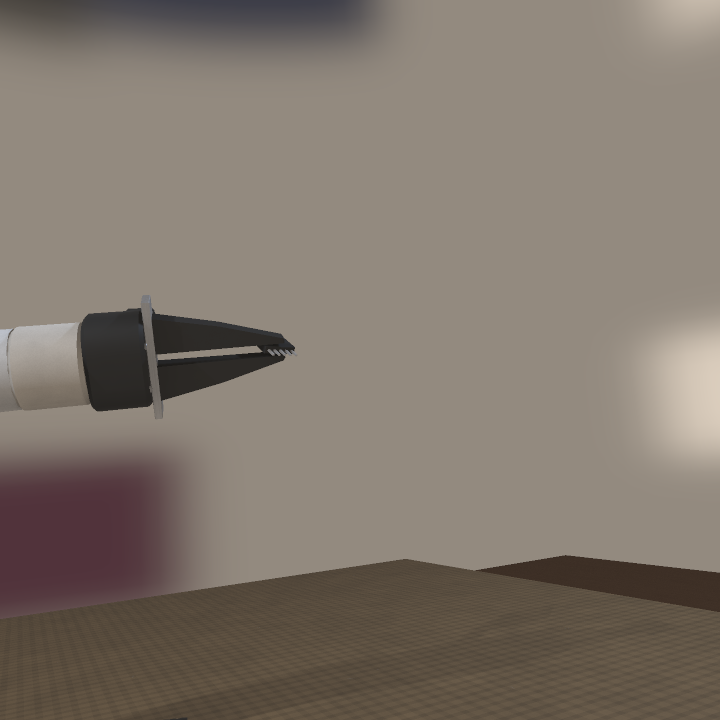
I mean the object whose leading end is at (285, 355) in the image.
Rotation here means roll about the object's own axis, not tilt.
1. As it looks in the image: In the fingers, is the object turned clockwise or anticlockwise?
clockwise
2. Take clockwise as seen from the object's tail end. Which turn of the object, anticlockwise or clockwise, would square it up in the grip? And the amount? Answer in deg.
clockwise, 13°
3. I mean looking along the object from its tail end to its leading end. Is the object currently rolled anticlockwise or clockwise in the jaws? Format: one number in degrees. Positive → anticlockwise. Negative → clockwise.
13
